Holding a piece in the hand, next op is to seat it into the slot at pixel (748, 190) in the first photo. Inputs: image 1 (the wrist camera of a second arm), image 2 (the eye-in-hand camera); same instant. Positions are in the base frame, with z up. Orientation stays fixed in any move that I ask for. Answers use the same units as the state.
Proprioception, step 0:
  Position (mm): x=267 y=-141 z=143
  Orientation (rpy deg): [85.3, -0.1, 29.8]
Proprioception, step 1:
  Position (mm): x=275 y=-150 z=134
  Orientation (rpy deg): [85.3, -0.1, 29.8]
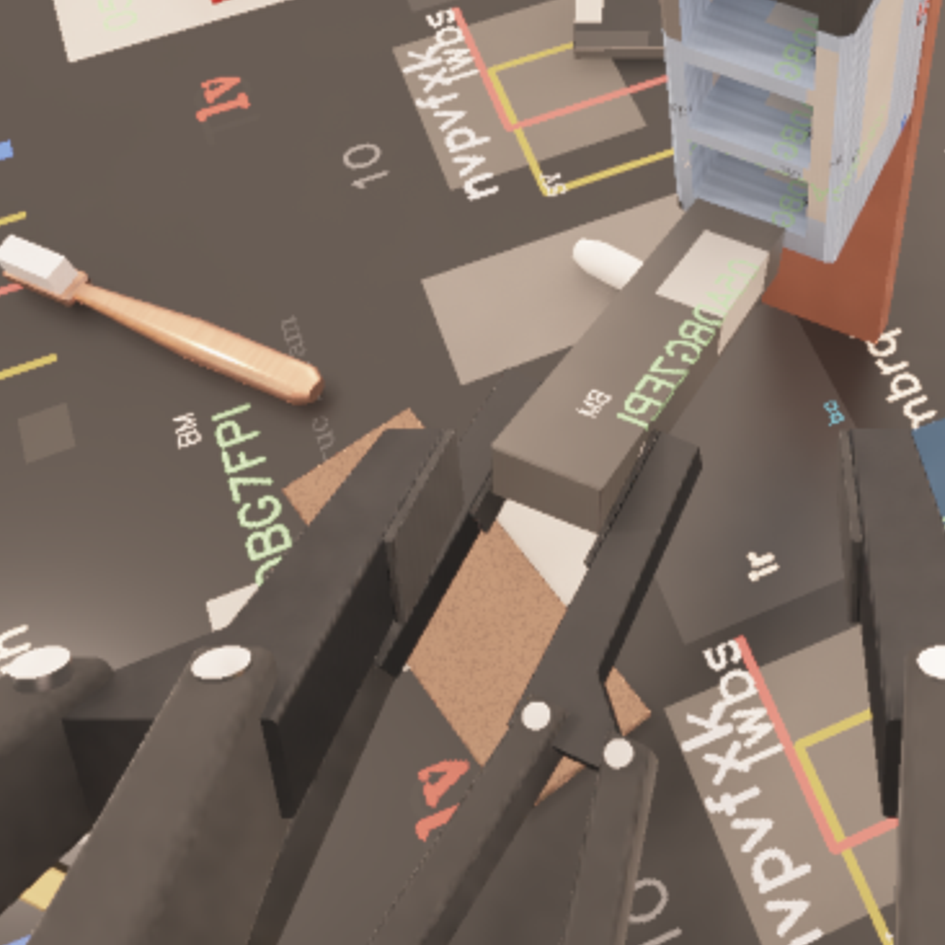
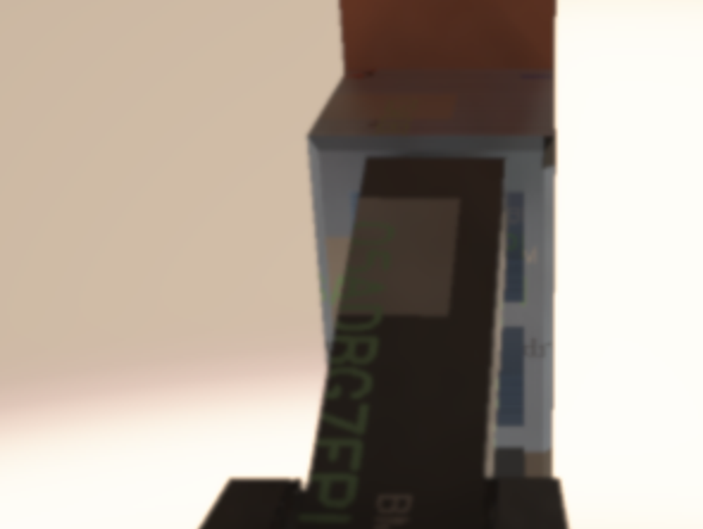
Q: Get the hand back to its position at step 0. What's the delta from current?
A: x=-8 y=9 z=9

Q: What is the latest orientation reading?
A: [85.3, -0.1, 29.8]
